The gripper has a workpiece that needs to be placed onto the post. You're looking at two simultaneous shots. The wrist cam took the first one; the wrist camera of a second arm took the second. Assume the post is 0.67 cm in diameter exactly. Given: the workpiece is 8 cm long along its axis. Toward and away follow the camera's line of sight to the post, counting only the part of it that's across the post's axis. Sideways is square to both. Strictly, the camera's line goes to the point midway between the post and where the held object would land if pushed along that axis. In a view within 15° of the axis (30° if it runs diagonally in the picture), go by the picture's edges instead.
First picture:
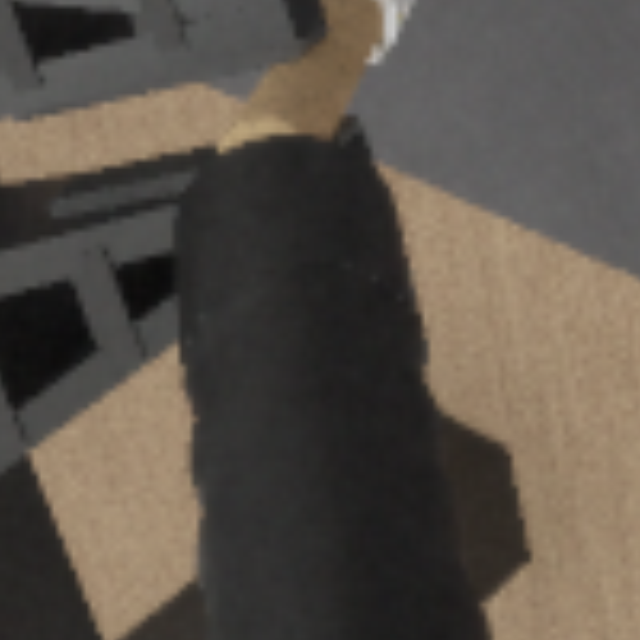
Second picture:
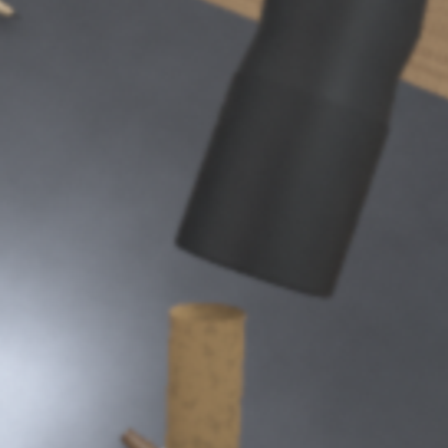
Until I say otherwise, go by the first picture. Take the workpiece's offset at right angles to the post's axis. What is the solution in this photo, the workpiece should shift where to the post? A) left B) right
A
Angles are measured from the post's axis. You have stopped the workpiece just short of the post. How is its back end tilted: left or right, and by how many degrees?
Right, 18°
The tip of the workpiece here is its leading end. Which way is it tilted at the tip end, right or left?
left
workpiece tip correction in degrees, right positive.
18
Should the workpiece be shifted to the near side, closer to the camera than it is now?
Yes
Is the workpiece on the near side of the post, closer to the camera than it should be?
No
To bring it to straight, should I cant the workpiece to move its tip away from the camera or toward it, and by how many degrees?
Tip away from the camera, 6°
